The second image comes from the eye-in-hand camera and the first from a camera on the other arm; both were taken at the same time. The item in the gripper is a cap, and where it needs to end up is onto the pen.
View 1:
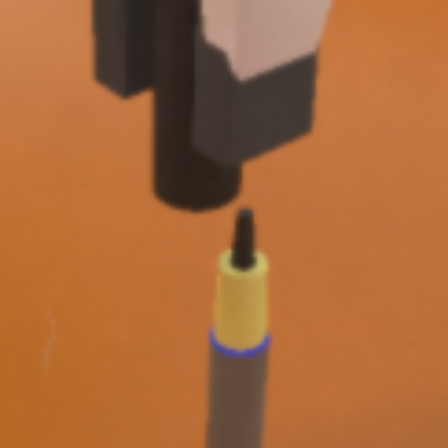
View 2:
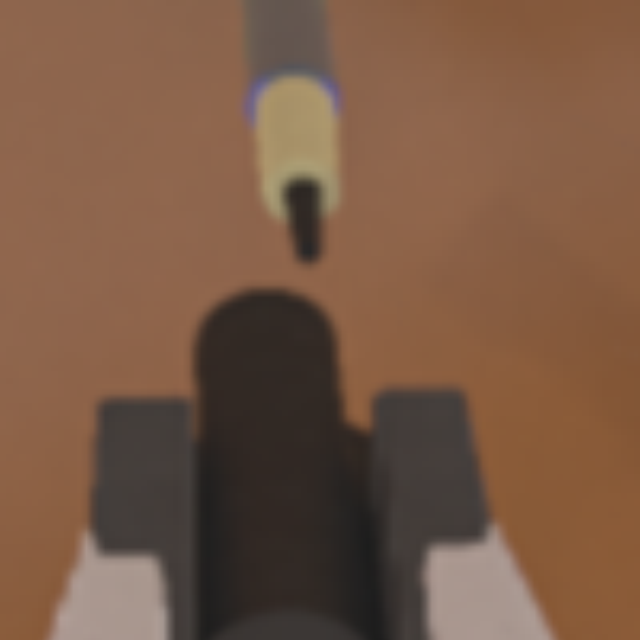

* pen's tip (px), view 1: [245, 212]
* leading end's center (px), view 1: [196, 187]
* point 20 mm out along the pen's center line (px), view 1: [252, 72]
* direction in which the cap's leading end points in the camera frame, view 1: [-0.04, 0.85, 0.52]
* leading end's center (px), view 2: [265, 343]
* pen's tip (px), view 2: [308, 253]
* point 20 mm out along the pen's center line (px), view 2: [326, 441]
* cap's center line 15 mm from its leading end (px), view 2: [274, 490]
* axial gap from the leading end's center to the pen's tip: 4.0 mm
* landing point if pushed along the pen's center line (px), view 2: [263, 308]
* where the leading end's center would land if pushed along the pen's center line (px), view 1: [195, 214]
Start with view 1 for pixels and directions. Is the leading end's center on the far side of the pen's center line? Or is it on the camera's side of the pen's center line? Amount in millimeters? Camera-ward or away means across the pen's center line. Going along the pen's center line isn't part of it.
0.8 mm to the camera's side
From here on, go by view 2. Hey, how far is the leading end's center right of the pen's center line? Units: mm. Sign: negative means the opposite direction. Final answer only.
-3.8
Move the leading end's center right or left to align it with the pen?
right
